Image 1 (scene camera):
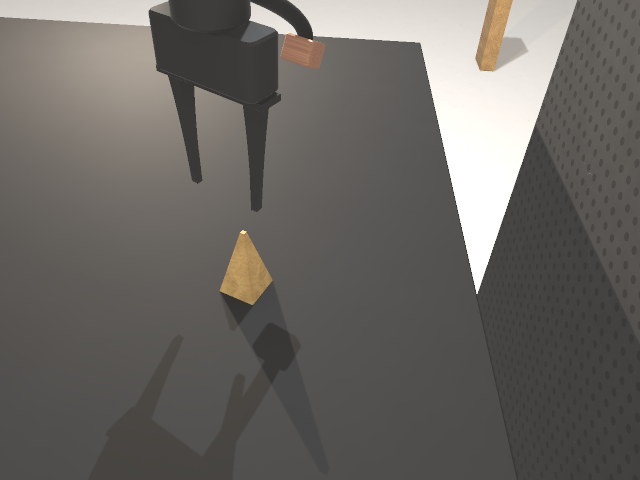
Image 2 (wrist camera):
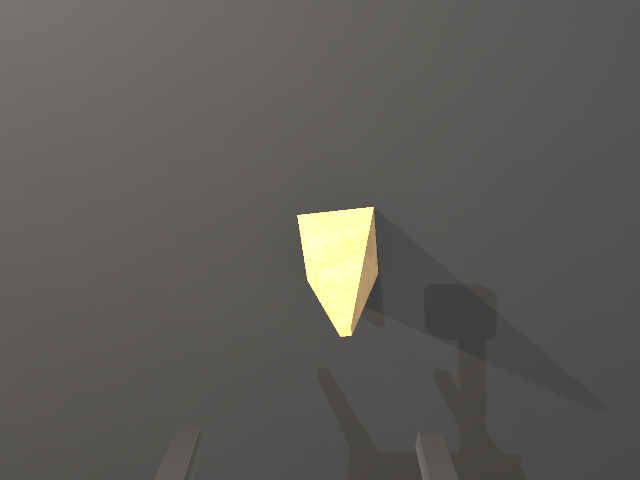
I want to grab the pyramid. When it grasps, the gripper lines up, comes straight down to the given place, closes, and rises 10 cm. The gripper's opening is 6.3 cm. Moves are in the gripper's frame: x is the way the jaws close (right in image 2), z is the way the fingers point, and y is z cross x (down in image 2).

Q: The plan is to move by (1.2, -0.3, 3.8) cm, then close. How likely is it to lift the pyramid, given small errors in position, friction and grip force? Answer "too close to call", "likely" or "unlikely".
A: unlikely

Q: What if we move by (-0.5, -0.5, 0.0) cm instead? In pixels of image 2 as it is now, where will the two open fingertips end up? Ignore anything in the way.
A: (183, 423) and (402, 426)

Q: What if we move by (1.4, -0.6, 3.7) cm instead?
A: (265, 338) and (436, 340)

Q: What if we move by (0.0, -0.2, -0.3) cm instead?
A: (198, 438) and (419, 441)

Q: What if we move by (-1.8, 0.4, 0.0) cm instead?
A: (143, 443) and (355, 447)

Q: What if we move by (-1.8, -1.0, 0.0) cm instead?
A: (135, 411) and (357, 414)

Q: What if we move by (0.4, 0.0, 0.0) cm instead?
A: (216, 436) and (430, 439)

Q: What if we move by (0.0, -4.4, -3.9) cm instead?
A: (108, 453) and (495, 458)
